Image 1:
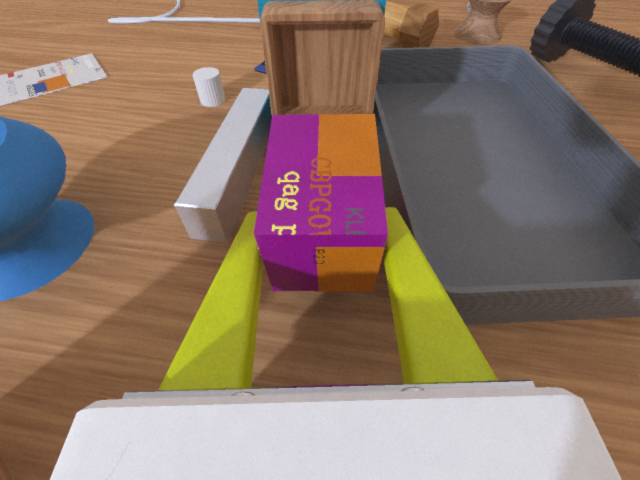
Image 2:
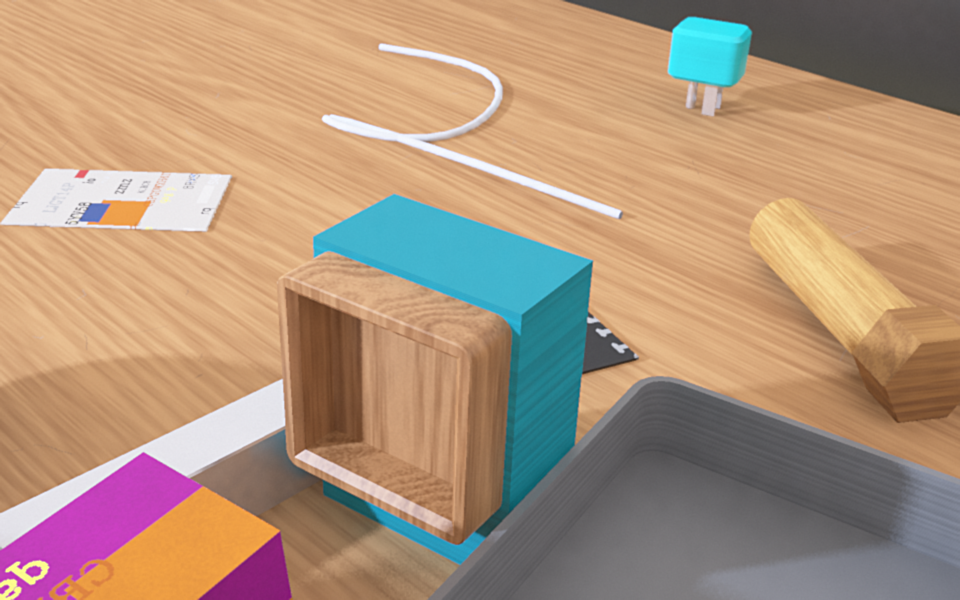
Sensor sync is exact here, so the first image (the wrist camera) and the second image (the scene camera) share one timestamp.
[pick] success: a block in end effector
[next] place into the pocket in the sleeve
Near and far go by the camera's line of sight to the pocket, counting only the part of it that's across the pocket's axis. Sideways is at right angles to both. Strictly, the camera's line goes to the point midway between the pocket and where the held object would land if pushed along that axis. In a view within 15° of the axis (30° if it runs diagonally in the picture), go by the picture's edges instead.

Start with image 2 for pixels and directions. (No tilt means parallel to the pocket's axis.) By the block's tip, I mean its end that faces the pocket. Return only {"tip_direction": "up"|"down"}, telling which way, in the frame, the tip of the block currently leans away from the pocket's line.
{"tip_direction": "up"}
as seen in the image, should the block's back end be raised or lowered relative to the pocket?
it should be raised.
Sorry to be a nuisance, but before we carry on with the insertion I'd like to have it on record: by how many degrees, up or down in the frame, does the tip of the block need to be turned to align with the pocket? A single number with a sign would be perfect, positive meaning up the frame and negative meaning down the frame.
-1.5°
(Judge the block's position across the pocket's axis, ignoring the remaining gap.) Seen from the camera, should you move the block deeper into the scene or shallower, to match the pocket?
Shallower
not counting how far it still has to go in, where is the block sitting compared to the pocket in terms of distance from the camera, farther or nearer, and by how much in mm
farther, 8.5 mm
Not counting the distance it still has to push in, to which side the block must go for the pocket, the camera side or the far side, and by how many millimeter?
To the camera side, 8.5 mm.
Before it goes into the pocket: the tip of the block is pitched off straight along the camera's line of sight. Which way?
Toward the lens
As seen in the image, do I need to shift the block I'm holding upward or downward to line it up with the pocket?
upward
